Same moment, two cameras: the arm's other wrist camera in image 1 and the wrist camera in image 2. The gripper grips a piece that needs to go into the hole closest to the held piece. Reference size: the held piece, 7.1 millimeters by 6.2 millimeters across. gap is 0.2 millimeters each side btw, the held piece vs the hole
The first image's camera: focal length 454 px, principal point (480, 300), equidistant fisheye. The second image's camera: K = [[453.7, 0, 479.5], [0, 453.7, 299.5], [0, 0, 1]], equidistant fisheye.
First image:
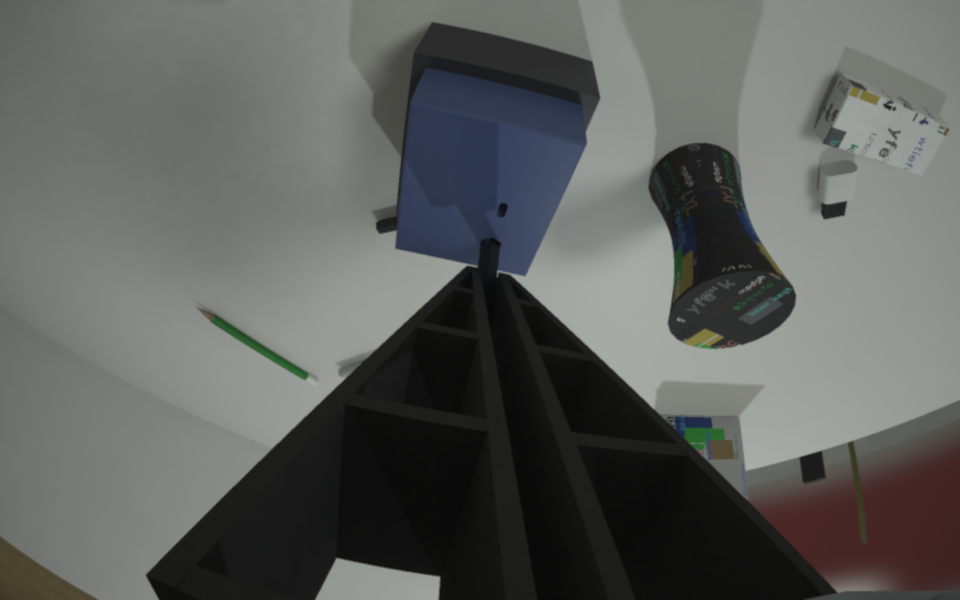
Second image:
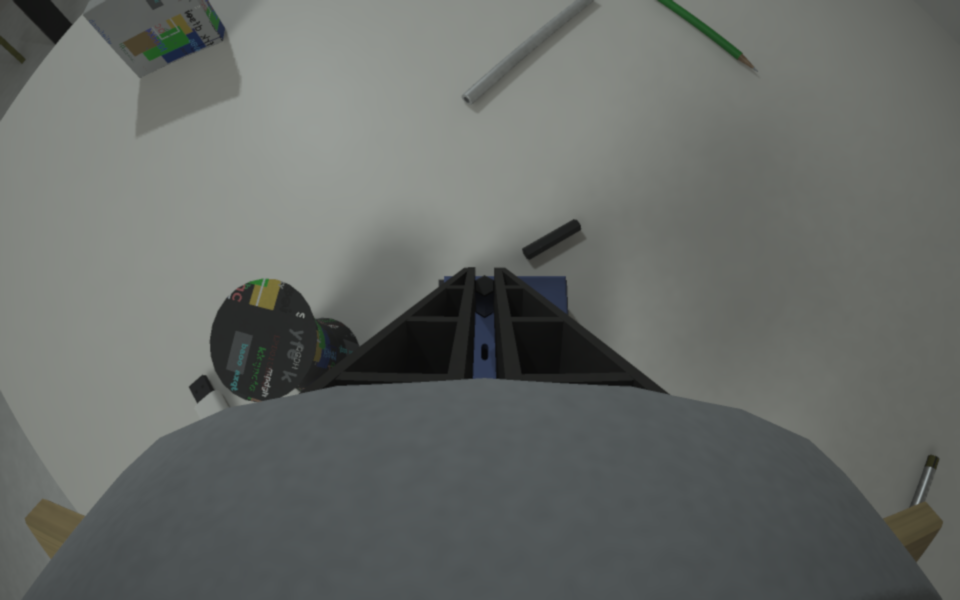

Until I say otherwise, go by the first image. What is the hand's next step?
It's lined up and straight, so push it straight in.
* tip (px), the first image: (489, 248)
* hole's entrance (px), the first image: (490, 245)
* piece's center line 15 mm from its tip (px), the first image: (485, 283)
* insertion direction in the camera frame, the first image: [0.11, -0.81, 0.57]
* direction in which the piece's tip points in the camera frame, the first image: [0.10, -0.81, 0.57]
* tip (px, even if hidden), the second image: (484, 307)
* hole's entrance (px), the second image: (484, 308)
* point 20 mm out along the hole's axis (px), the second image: (484, 296)
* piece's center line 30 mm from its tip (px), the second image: (484, 287)
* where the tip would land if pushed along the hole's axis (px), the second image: (484, 308)
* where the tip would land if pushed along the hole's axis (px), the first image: (490, 245)
